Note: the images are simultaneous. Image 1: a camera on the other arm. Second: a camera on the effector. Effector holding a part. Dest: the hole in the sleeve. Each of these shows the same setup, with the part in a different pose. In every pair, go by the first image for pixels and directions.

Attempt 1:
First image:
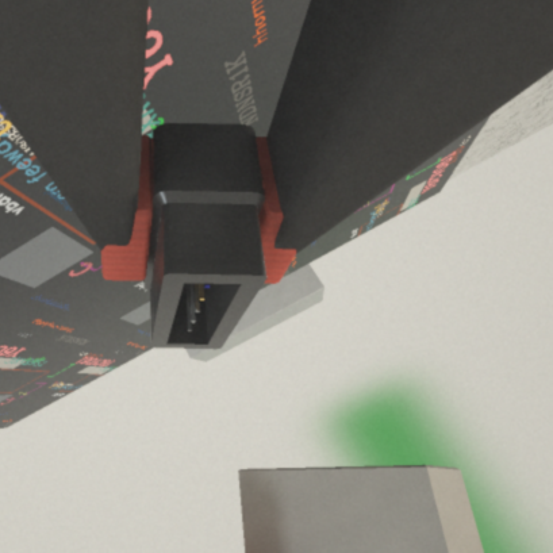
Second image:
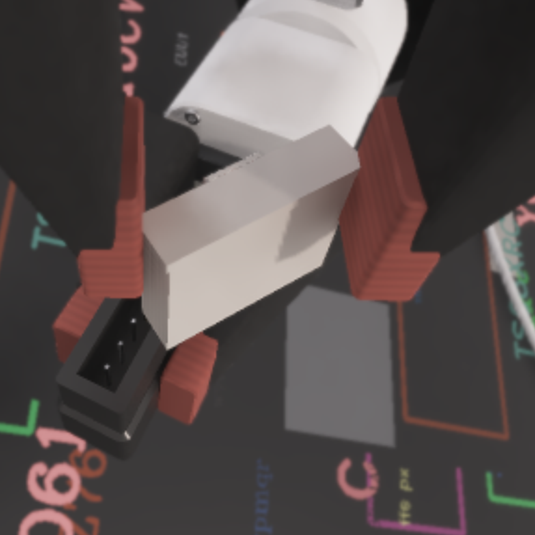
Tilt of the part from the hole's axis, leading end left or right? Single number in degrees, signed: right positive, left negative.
0.4

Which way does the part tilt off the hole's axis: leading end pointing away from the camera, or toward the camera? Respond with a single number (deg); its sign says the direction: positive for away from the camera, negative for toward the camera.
-0.8

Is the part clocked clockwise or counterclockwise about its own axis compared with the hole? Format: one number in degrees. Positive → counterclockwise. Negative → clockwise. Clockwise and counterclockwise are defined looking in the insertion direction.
-33.1

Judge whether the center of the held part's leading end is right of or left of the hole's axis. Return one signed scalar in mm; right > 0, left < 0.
19.5
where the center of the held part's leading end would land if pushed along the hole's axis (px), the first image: (306, 316)

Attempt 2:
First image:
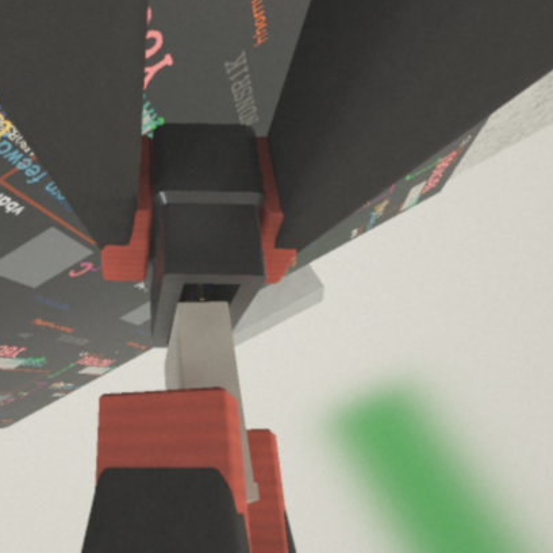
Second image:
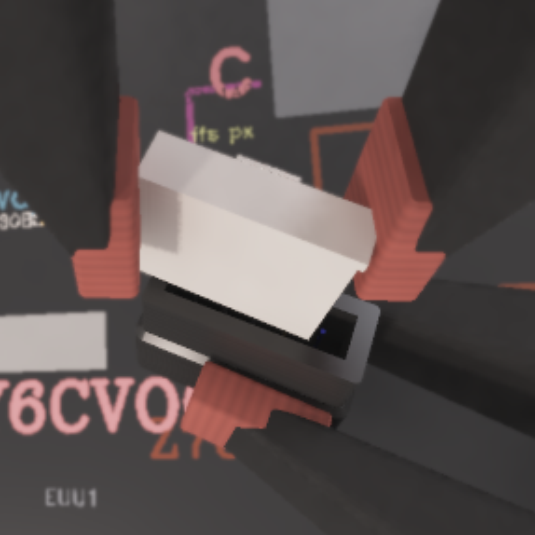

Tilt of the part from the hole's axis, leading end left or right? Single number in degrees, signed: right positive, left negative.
-2.3

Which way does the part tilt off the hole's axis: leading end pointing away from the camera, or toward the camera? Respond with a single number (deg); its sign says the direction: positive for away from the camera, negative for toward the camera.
3.8

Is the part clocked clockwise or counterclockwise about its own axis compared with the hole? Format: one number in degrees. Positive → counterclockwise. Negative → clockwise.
0.1

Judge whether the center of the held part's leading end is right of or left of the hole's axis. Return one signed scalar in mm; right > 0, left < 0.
-1.5

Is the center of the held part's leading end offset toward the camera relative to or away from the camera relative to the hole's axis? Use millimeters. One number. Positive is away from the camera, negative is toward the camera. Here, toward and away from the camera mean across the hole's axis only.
6.4
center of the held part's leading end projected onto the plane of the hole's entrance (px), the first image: (190, 329)

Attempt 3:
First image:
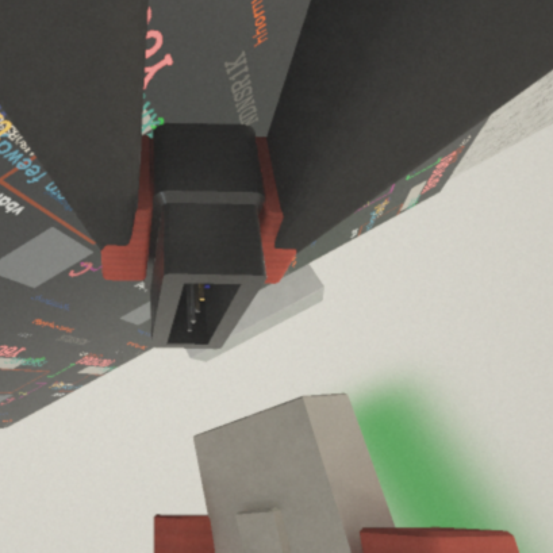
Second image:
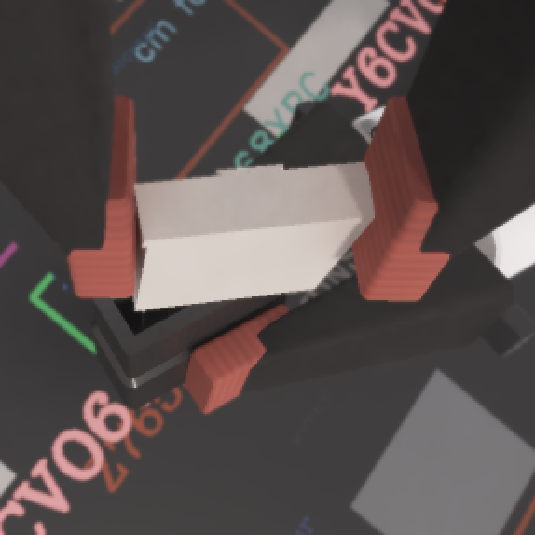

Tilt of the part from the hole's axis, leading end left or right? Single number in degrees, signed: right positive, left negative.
-8.7

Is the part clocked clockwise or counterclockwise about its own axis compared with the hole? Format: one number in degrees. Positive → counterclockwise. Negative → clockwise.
-21.0

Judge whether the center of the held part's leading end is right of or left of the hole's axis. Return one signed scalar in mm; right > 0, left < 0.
9.3

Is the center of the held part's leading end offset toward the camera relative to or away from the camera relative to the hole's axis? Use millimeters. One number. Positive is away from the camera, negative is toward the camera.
3.1
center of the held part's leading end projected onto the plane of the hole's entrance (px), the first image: (248, 321)
